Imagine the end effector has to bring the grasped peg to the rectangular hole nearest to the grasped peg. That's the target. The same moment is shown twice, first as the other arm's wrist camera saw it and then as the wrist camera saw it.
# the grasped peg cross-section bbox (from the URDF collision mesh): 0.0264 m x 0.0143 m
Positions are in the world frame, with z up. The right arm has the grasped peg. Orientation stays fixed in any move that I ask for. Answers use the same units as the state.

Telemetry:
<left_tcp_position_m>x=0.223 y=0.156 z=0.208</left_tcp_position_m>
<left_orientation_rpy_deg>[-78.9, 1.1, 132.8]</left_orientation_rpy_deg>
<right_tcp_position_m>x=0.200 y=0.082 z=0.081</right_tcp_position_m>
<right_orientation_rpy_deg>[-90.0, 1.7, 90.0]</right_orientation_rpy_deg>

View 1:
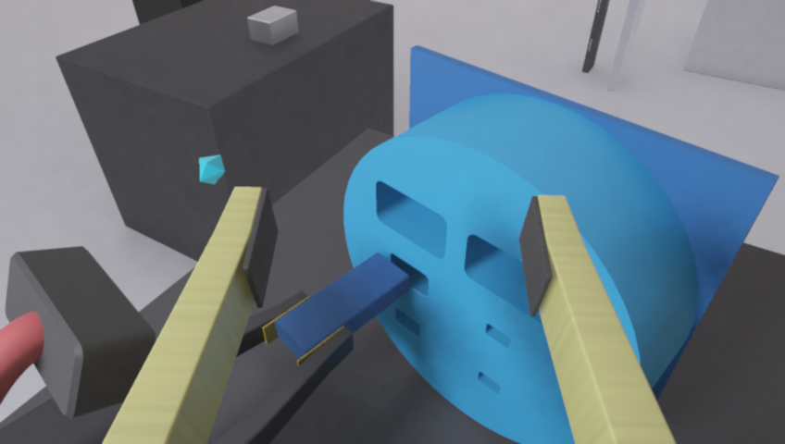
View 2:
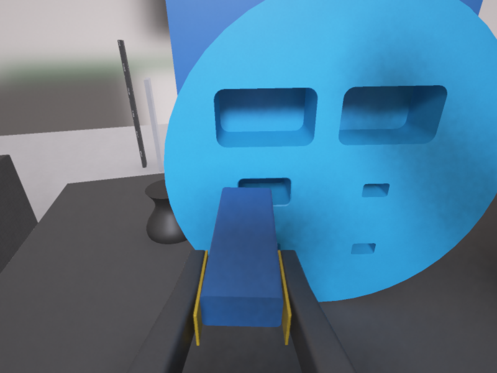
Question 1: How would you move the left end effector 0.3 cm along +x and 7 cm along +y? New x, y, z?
x=0.226 y=0.226 z=0.208

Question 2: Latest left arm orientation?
[-78.9, 1.1, 132.8]
